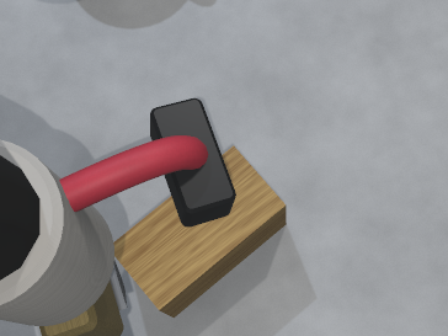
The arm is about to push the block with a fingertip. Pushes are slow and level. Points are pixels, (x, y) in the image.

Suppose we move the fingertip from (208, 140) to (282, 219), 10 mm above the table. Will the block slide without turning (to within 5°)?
No
